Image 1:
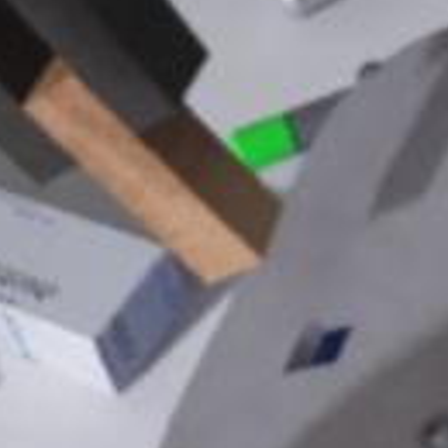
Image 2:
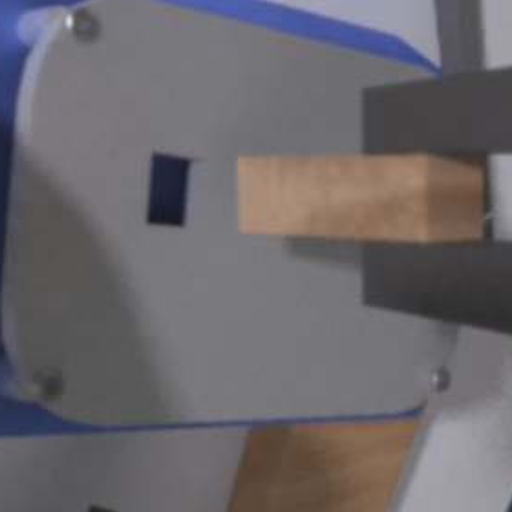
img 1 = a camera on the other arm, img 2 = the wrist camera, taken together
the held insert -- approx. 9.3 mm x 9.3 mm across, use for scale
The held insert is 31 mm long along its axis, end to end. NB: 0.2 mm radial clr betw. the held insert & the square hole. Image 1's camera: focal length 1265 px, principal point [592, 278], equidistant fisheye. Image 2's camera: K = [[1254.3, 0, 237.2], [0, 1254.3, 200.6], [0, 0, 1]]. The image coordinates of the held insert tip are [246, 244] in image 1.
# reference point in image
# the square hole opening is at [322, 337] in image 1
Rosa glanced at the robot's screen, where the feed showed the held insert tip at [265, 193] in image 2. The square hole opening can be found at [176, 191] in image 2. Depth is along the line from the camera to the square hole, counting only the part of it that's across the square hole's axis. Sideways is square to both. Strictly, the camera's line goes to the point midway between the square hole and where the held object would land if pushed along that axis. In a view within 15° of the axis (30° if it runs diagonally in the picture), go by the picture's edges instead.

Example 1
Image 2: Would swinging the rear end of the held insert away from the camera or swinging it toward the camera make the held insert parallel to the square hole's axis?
away

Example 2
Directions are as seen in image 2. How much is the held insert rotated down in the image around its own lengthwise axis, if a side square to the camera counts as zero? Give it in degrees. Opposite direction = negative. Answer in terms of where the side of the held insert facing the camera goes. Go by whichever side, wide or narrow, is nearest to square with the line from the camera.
2

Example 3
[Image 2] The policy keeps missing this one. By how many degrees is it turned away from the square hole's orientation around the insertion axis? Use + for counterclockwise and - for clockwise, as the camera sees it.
6°

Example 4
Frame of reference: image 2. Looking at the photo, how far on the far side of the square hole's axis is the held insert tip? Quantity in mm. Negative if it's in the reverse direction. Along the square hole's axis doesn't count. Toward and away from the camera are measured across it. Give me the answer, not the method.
1.8

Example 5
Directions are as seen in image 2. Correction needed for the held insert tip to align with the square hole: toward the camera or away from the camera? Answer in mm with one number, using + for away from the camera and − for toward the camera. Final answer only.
-1.8
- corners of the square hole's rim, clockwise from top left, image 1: [309, 315], [363, 301], [337, 362], [281, 374]
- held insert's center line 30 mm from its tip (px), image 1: [69, 69]
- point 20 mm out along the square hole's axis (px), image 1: [216, 229]
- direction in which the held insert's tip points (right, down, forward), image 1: [0.52, 0.61, 0.60]
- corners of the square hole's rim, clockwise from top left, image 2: [151, 151], [206, 159], [200, 229], [145, 224]
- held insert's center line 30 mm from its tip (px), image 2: [449, 197]
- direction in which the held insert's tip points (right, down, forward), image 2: [-0.65, -0.02, 0.76]
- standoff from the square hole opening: 15.5 mm
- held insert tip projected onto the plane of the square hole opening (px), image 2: [186, 191]
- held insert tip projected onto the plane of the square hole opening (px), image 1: [326, 327]

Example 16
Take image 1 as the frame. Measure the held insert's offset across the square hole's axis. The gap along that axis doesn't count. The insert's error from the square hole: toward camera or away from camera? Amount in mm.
Away from camera, 1.2 mm.

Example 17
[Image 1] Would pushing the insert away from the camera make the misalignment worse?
Yes

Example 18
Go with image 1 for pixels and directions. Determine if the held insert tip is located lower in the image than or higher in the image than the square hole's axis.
higher
